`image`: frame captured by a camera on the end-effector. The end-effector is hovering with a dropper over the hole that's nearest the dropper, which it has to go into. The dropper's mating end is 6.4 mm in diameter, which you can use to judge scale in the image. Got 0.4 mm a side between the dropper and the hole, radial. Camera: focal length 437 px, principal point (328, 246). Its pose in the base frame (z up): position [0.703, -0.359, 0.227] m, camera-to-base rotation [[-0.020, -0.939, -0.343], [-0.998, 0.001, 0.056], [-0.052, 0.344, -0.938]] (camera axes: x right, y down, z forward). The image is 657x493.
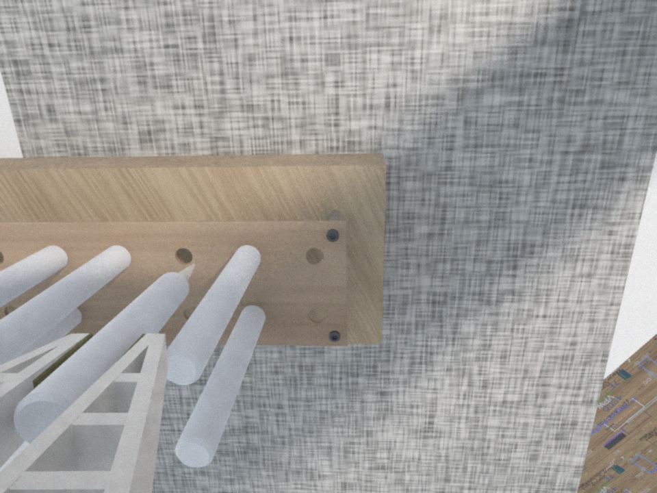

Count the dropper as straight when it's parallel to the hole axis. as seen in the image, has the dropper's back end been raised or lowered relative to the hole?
it's been raised.
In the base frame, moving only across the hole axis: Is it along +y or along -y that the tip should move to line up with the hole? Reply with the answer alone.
+y
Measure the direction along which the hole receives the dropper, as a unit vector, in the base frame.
[0.00, 0.00, -1.00]
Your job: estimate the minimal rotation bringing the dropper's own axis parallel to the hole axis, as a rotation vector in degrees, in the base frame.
[-7, -8, 0]
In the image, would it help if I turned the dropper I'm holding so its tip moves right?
Yes
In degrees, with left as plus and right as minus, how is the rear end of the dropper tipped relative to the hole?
-7°
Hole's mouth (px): (183, 256)
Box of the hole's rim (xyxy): [174, 248, 192, 264]
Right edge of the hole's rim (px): (192, 256)
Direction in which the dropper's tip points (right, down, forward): [-0.07, -0.20, 0.98]
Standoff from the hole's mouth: 0.7 cm
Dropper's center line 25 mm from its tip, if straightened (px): (168, 293)
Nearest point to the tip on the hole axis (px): (176, 263)
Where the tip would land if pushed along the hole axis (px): (199, 258)
